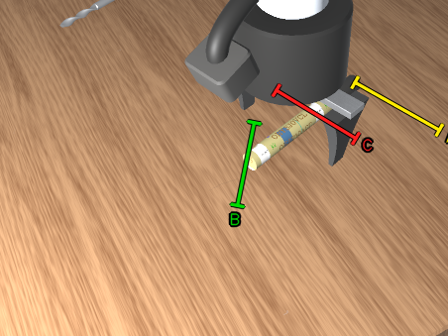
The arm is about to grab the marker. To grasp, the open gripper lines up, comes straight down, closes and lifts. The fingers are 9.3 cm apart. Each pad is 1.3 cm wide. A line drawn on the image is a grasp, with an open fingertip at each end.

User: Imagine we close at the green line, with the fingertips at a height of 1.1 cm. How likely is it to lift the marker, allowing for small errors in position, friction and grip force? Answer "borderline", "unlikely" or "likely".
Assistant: unlikely
